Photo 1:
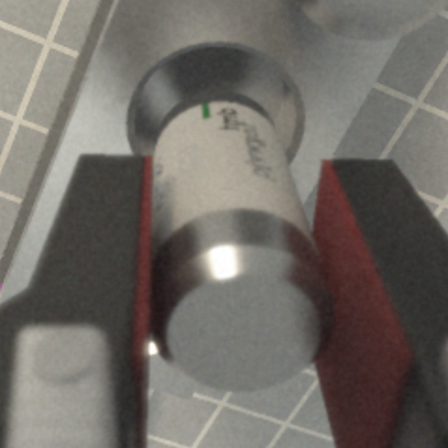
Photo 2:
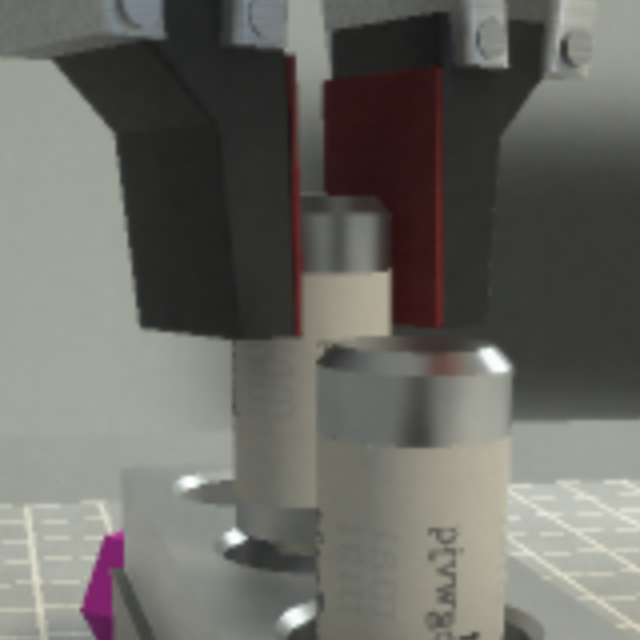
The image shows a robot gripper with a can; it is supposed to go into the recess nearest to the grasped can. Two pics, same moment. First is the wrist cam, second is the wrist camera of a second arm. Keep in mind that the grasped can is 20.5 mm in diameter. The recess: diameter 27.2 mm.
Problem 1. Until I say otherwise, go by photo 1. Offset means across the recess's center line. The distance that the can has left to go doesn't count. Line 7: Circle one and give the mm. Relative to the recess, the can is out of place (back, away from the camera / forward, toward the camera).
Back, away from the camera, 2.7 mm
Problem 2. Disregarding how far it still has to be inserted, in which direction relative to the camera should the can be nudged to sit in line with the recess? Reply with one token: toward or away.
toward
